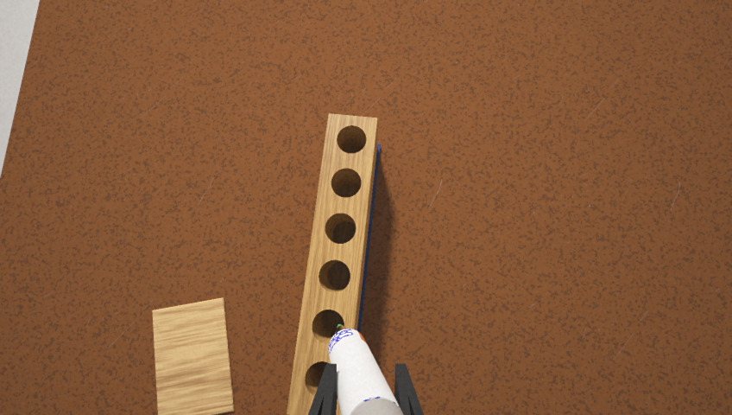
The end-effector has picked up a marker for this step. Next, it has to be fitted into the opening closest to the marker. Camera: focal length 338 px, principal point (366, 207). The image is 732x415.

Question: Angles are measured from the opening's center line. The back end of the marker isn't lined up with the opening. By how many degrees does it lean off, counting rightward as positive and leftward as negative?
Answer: +12°

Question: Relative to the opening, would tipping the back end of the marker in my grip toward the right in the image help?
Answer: No

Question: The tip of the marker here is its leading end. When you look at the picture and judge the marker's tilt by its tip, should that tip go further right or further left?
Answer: The tip should go further right.

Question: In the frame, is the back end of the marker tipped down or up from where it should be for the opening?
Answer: down

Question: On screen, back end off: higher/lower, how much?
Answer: Lower, 9°

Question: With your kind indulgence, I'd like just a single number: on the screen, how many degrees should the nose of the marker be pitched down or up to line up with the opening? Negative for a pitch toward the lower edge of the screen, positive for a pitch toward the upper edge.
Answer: -9°

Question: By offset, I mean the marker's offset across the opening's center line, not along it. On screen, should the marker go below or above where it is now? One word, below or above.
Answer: below

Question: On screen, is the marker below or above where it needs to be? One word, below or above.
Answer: above

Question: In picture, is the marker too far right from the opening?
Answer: Yes

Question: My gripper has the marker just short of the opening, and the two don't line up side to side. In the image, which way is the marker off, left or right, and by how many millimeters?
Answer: Right, 8 mm

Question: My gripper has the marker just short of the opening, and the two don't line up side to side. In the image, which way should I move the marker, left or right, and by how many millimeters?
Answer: Left, 8 mm
